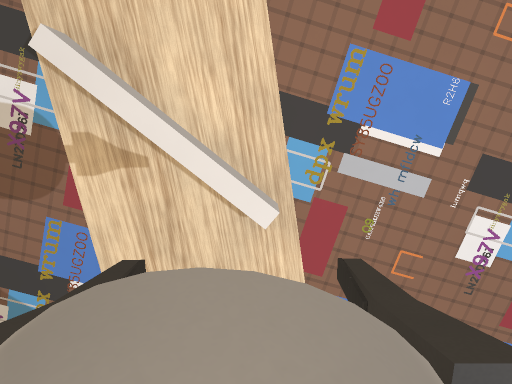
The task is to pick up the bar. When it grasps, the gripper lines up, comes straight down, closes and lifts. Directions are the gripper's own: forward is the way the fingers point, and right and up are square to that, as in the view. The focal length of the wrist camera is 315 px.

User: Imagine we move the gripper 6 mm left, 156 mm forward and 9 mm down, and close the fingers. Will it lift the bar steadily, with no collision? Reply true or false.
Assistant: false

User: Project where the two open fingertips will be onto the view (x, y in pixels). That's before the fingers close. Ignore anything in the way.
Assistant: (202, 196) and (286, 195)

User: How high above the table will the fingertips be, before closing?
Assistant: 24 mm

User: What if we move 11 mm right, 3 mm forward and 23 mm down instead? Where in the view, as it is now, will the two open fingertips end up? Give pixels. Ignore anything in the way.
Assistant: (179, 316) and (358, 315)

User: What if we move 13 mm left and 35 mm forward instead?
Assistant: (144, 236) and (292, 235)
